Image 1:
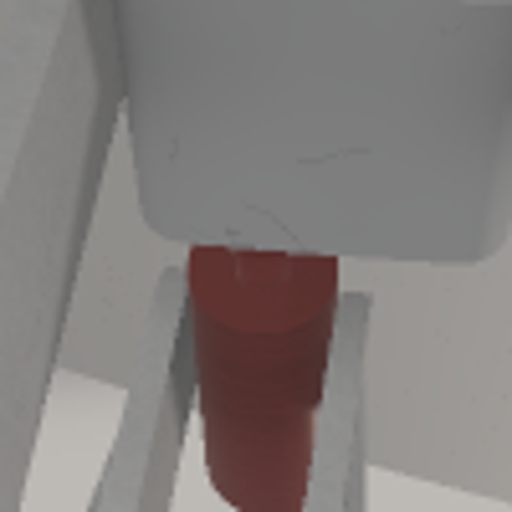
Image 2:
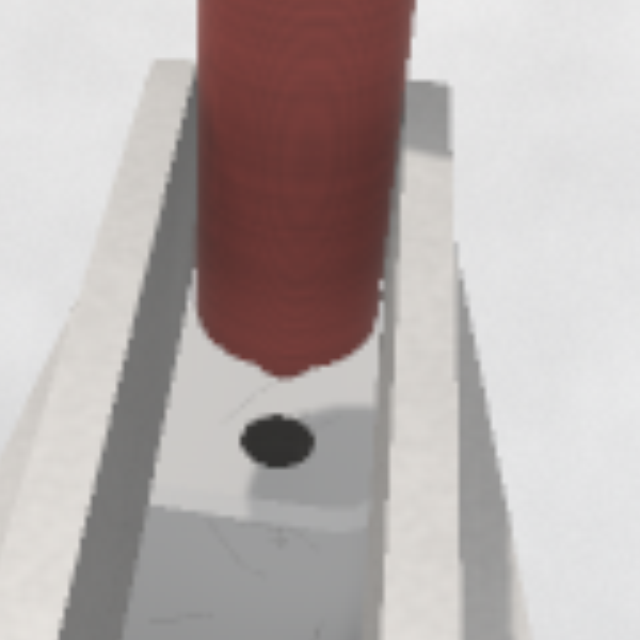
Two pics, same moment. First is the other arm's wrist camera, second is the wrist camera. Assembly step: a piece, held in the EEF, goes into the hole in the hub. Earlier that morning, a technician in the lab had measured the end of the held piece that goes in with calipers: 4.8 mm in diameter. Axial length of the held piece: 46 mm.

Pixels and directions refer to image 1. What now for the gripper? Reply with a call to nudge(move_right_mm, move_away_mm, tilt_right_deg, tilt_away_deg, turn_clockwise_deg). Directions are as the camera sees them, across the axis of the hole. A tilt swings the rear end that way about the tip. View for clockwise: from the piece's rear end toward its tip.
nudge(0.1, 0.1, 0, 0, 0)
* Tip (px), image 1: (261, 238)
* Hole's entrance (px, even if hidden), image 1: (260, 177)
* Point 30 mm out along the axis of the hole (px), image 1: (266, 352)
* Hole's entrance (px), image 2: (277, 441)
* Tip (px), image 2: (283, 357)
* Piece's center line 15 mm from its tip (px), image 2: (294, 193)
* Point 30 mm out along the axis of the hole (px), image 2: (298, 117)
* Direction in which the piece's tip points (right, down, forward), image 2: [-0.05, 0.84, 0.53]
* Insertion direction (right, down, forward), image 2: [-0.05, 0.84, 0.53]
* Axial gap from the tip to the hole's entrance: 8.9 mm
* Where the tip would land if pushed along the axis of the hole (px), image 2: (278, 442)
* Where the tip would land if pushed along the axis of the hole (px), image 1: (259, 178)
